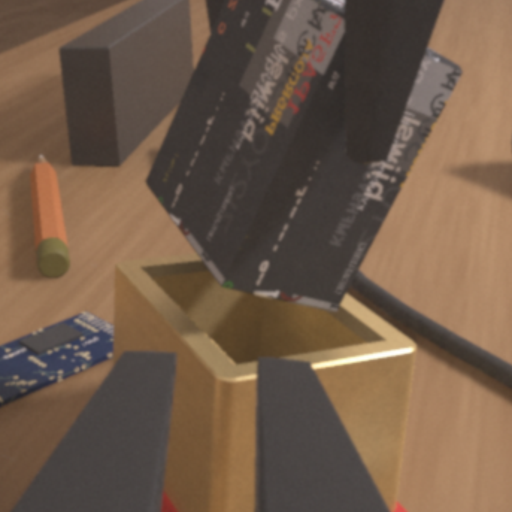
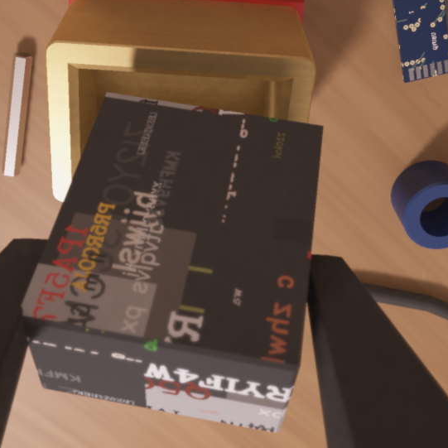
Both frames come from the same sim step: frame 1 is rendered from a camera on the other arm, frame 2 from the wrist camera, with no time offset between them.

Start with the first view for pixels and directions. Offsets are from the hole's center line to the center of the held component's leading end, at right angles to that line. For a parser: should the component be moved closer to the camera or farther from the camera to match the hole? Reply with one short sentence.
It should be moved closer to the camera.
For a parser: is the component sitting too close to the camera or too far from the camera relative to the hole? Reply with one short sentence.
It is too far from the camera.
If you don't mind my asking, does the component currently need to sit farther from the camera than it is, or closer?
closer
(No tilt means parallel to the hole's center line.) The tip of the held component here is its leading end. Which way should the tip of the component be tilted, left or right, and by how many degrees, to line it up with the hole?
Right, 21.0 degrees
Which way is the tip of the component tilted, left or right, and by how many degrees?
Left, 21.0 degrees
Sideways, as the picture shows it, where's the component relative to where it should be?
Too far left
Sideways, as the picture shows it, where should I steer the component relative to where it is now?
Further right
